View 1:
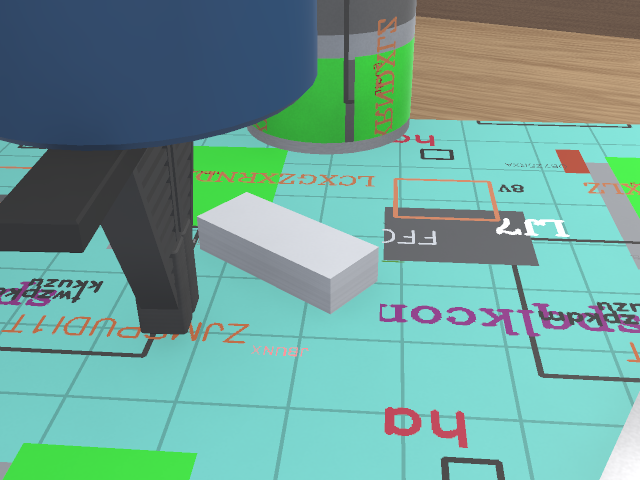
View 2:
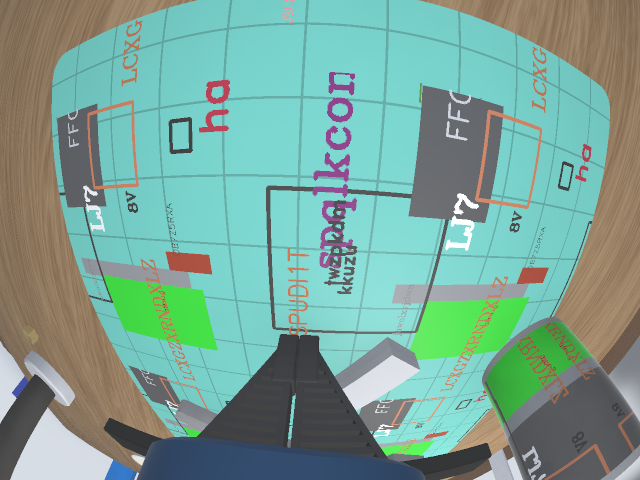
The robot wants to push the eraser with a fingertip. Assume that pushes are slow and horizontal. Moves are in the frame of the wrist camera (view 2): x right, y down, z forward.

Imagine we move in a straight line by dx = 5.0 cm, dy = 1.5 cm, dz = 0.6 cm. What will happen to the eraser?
It slides, and turns clockwise by about 40° (seen from above).
